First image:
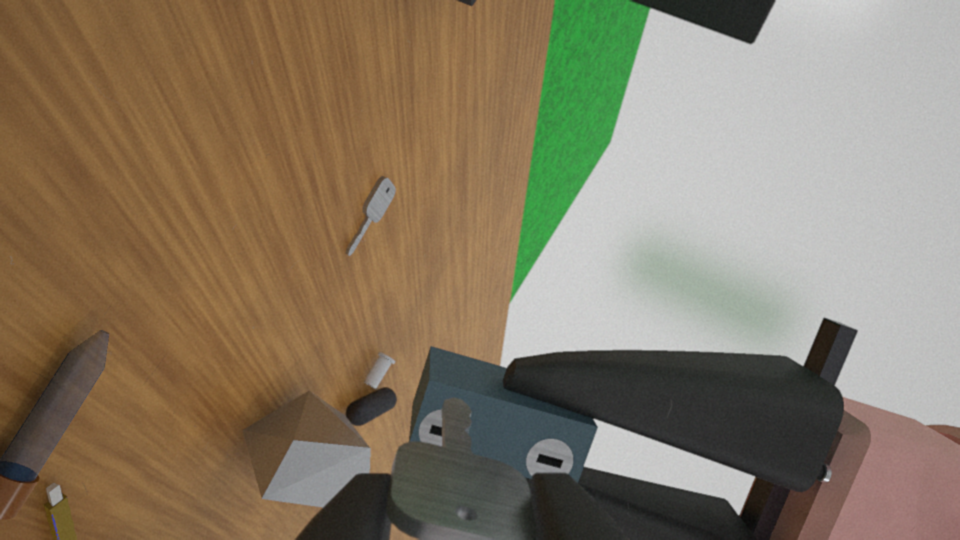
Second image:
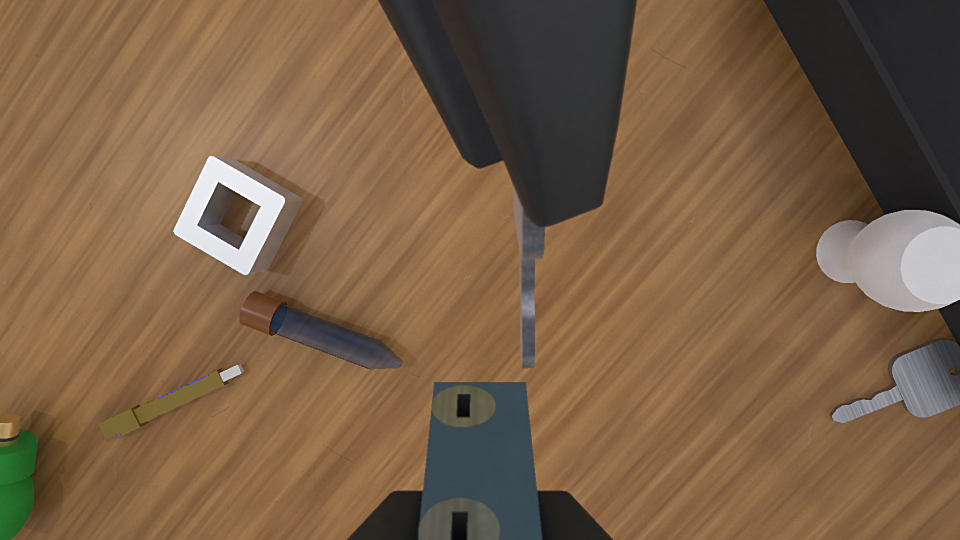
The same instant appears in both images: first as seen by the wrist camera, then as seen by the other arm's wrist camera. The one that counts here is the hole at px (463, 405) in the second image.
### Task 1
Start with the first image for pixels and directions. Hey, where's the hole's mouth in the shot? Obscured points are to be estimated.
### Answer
x=443, y=432

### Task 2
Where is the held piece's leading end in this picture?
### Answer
x=456, y=402

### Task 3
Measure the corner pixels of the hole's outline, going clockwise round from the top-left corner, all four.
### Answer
x=431, y=424, x=457, y=431, x=454, y=440, x=428, y=433

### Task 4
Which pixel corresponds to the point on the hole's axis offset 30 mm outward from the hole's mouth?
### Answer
x=444, y=490

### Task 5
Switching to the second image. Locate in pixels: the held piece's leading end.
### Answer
x=527, y=365

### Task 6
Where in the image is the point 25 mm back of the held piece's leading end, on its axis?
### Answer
x=527, y=249

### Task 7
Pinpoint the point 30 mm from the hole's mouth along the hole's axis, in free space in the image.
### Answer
x=461, y=272

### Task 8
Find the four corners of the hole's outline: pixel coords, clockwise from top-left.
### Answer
x=457, y=394, x=470, y=394, x=469, y=417, x=456, y=417

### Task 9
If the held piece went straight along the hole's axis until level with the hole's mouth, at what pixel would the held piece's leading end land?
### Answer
x=525, y=403

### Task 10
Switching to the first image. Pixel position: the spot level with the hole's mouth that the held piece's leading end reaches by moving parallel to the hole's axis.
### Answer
x=455, y=388

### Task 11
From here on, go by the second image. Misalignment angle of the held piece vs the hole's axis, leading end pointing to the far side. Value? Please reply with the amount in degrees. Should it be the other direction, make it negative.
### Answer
1

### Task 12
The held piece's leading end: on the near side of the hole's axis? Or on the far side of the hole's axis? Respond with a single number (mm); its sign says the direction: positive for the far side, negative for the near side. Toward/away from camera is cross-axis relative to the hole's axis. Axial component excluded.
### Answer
1

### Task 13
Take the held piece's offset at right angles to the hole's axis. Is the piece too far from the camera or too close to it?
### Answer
Too far from the camera, by 1 mm.

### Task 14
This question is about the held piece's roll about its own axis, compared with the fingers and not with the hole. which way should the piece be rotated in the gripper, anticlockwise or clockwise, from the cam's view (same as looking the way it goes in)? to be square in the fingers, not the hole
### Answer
anticlockwise

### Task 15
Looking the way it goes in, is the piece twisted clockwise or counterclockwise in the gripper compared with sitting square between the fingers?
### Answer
It's twisted clockwise in the gripper.

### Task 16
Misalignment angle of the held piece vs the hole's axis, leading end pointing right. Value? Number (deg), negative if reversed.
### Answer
2

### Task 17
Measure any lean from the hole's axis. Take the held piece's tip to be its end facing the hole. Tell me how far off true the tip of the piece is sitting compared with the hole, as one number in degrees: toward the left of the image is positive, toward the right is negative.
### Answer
-2°
